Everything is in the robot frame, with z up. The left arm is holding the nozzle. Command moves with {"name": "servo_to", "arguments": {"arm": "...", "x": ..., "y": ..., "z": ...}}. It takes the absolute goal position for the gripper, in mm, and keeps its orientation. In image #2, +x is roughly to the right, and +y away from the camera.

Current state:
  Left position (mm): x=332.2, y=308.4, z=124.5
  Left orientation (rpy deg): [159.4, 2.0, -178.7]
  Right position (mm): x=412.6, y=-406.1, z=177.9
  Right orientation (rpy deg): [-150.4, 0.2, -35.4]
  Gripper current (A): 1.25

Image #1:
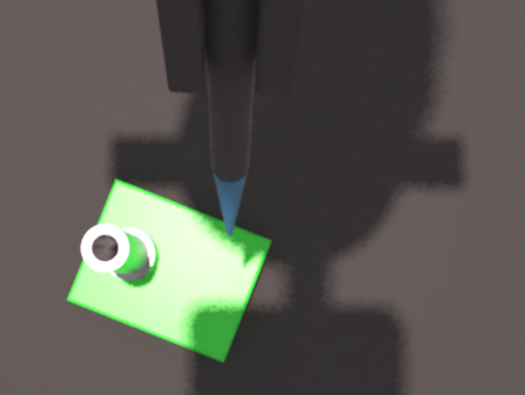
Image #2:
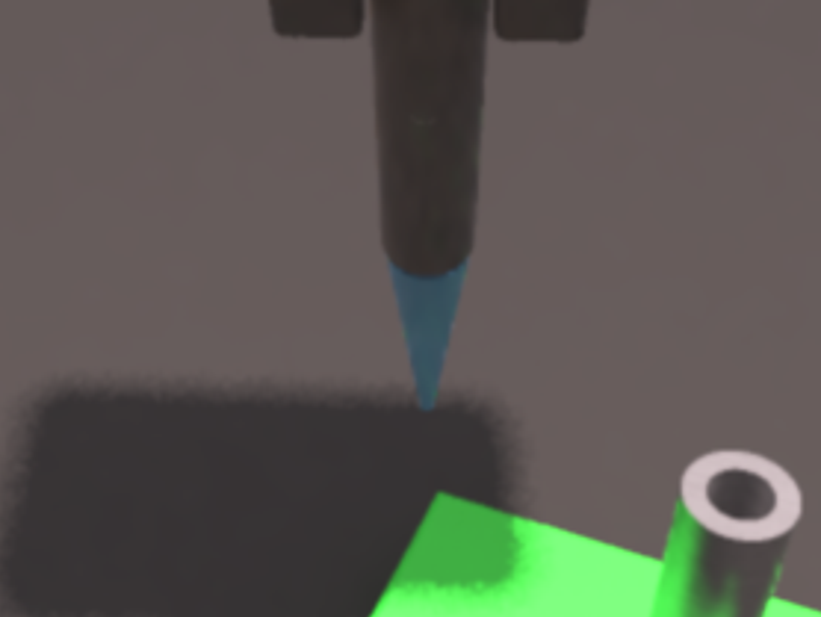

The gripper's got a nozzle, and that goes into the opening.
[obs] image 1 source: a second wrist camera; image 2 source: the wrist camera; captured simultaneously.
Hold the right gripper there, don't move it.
{"name": "servo_to", "arguments": {"arm": "right", "x": 412.6, "y": -406.1, "z": 177.9}}

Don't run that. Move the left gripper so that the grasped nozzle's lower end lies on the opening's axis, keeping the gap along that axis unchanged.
{"name": "servo_to", "arguments": {"arm": "left", "x": 366.6, "y": 312.2, "z": 124.5}}
